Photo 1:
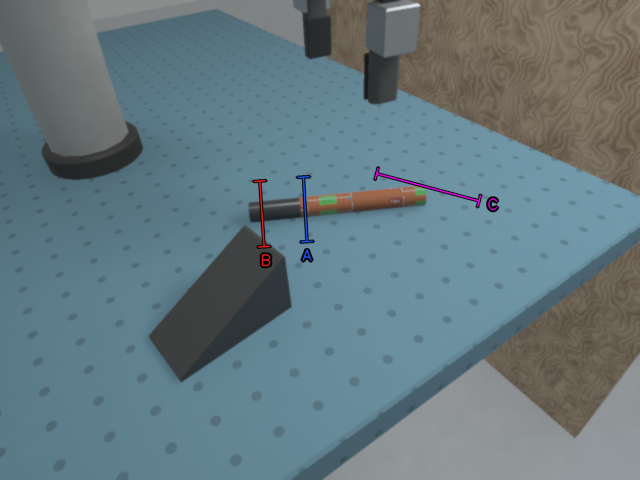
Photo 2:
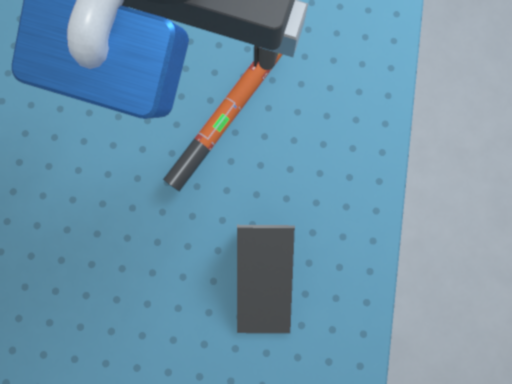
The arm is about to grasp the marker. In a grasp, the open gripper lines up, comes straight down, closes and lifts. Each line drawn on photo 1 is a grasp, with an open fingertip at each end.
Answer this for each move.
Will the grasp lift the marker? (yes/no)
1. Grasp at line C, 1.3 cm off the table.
no
